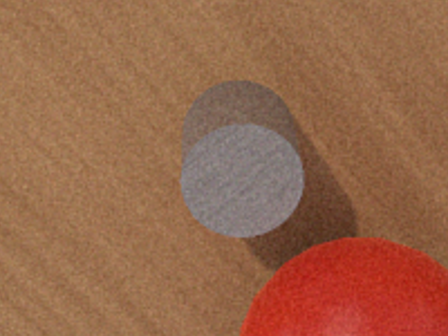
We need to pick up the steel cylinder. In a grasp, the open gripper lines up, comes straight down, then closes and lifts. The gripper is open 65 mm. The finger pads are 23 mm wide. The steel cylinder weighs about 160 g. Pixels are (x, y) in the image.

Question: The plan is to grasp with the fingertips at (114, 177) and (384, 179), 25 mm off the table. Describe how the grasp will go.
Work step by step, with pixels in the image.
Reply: Way in: clear.
The fingers overlap it by 6 mm from their tips.
Width at the pads: 28 mm
Once gripped, the pads press on it head-on.
Weight: about 160 g
Center of mass: (240, 156), 2 mm horizontally from the middle of where it's gripped
The pads can hold that.
Answer: It's held firmly, and lifts cleanly.
